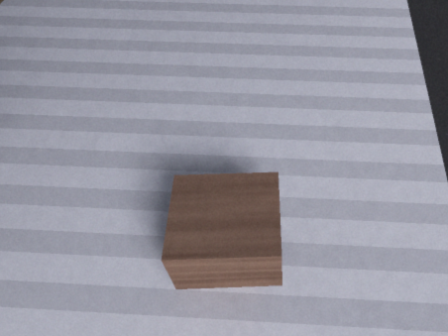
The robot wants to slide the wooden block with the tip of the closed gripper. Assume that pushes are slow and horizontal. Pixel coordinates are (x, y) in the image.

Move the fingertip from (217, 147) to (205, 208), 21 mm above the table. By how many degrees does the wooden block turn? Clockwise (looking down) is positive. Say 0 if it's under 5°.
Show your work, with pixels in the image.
In the image, it goes mostly down.
The center of mass is at (227, 230). Projected to the push's height, it's at (225, 219).
The push's line passes left of the center of mass.
Pushing down, left of the center of mass, turns it counterclockwise.
Answer: -28
